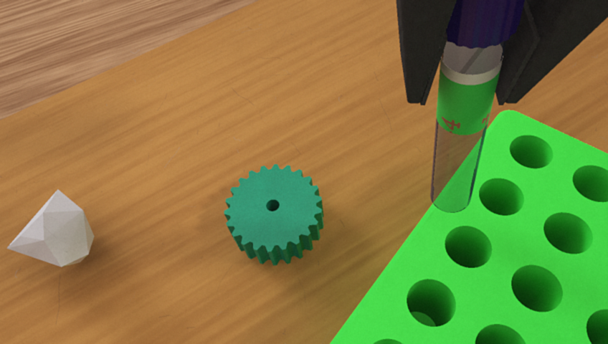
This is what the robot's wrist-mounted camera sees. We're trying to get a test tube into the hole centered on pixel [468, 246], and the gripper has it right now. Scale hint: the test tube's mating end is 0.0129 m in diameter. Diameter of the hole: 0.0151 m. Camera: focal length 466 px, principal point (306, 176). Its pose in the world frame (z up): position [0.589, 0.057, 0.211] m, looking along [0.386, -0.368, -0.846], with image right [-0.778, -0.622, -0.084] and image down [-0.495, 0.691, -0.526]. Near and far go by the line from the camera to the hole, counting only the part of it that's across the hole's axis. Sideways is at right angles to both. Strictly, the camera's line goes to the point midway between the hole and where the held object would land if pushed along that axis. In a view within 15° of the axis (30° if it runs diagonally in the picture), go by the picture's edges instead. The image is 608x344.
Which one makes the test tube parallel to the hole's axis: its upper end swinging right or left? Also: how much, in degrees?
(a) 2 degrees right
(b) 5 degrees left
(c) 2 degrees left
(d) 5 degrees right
d

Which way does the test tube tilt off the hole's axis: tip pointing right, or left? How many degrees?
right, 5 degrees

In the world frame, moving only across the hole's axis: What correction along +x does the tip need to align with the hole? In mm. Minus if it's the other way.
-12.6

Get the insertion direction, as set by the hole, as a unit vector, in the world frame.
[0.00, 0.00, -1.00]

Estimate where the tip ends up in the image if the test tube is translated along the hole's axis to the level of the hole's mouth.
(445, 210)

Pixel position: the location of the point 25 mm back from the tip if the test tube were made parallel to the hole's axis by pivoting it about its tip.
(465, 153)

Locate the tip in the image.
(450, 196)

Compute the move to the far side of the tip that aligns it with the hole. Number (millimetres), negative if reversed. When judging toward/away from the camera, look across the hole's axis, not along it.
-9.4

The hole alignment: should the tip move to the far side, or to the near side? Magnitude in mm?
near side, 9.4 mm

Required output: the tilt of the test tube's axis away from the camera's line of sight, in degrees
31 degrees

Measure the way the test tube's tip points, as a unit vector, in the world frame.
[-0.09, -0.04, -1.00]

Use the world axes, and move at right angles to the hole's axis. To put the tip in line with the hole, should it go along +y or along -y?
+y

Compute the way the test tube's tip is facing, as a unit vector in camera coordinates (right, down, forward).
[0.18, 0.54, 0.82]

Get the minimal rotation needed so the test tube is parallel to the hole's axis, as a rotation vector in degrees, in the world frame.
[2, -5, 0]
